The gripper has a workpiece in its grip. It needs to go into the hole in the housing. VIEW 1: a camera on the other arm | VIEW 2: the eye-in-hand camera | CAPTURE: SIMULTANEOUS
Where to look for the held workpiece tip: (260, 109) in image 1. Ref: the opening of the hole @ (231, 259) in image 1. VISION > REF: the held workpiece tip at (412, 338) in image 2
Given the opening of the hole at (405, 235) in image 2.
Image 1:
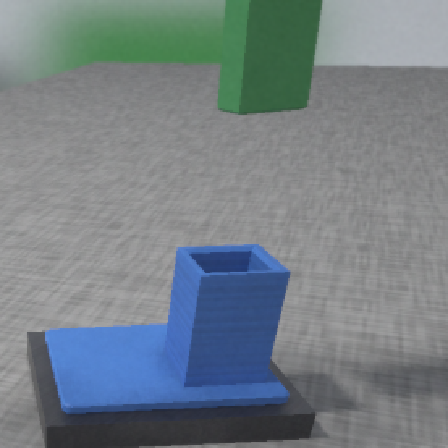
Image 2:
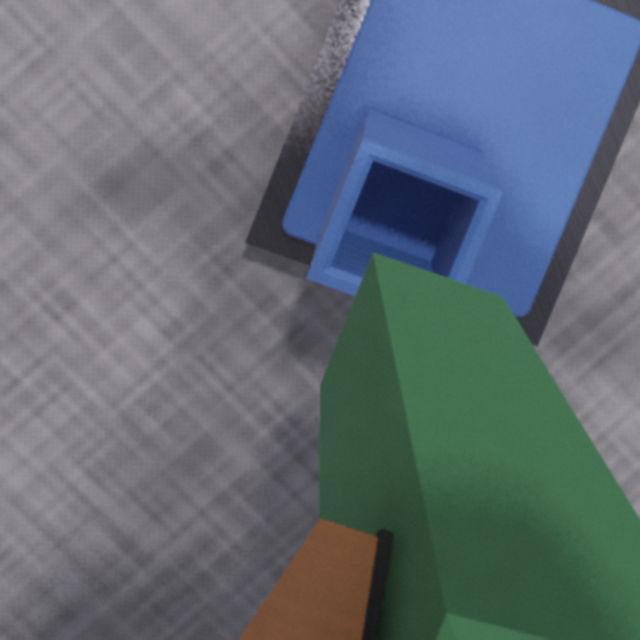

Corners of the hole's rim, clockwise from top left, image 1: (189, 249), (252, 247), (276, 268), (208, 271)
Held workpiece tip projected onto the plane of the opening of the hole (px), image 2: (407, 243)
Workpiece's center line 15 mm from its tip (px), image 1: (266, 52)
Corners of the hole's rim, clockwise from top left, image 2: (372, 161), (480, 202), (437, 306), (329, 268)
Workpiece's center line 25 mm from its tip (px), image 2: (434, 422)
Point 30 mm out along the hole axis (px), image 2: (408, 289)

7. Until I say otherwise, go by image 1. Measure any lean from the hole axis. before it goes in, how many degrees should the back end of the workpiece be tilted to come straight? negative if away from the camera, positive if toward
+3°
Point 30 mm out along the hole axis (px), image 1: (247, 164)
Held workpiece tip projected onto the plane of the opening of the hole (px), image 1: (234, 258)

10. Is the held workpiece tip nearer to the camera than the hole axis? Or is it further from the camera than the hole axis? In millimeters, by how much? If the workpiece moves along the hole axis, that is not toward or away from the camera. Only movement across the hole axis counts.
1 mm further

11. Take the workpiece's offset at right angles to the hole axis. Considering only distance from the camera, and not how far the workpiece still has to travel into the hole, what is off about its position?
It is too far from the camera

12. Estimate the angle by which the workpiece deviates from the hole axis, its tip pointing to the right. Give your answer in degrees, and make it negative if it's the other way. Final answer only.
+4

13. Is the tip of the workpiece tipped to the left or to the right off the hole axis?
Right
